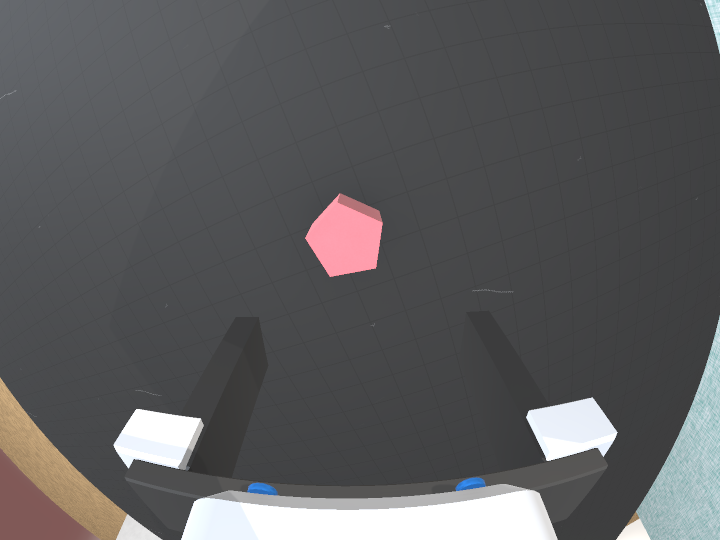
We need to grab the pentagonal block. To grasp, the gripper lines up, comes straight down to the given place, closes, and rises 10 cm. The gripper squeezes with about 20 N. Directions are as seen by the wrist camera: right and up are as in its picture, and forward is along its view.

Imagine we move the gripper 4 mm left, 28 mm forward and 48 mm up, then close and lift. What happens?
The fingers miss it, and close on air.
